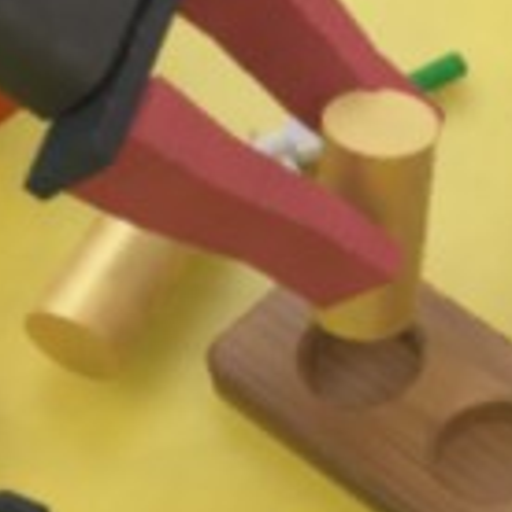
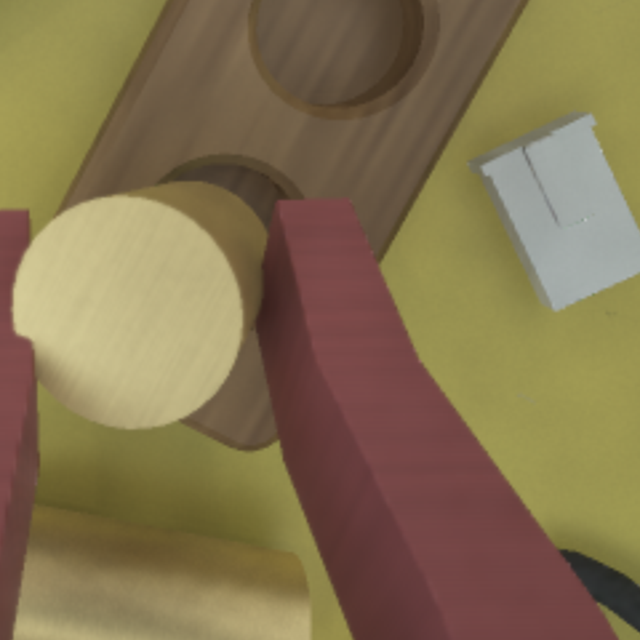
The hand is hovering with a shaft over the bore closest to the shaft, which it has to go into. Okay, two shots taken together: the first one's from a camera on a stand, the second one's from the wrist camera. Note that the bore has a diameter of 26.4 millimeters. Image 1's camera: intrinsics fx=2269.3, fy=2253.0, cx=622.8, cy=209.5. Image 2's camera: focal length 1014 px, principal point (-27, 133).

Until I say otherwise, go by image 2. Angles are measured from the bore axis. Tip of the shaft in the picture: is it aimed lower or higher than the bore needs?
lower
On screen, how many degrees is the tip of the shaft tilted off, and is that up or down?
6°, down
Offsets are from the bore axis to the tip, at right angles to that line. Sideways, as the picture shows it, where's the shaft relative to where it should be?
Too far left
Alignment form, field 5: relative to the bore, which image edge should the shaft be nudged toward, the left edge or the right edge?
Right edge
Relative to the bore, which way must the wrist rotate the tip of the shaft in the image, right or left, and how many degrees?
Left, 17 degrees
